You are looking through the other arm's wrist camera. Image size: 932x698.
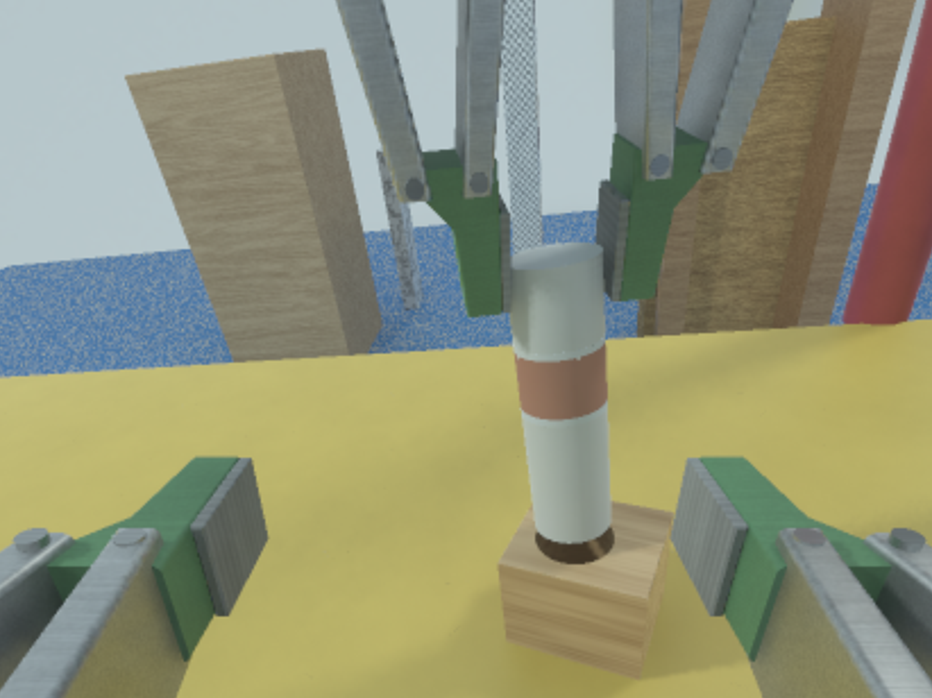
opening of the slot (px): (574, 537)
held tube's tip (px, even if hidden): (572, 521)
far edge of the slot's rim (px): (574, 512)
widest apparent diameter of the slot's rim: 79 px
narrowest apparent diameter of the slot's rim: 52 px
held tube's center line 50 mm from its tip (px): (563, 395)
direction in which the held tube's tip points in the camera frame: [0.16, 0.81, 0.56]
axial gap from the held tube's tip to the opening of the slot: 6.6 mm
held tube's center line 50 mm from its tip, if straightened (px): (571, 399)
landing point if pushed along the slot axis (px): (572, 535)
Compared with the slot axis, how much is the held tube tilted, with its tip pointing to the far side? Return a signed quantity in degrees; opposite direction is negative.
-3
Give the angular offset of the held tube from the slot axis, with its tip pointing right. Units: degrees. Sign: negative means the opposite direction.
3
